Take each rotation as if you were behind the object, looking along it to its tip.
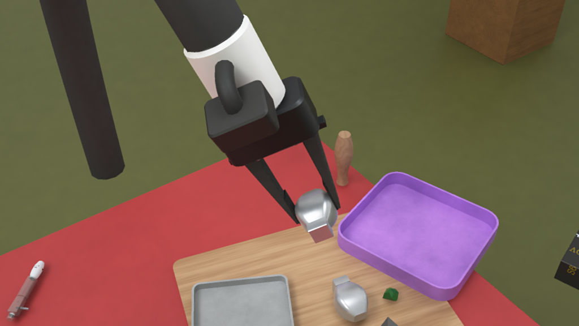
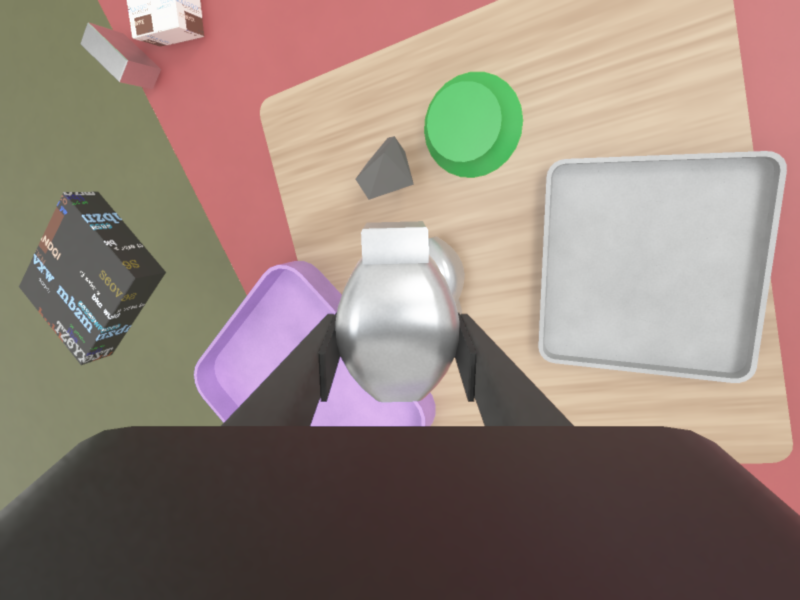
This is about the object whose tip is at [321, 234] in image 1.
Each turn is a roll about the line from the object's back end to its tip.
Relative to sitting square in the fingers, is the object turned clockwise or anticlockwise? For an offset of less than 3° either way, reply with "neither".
neither
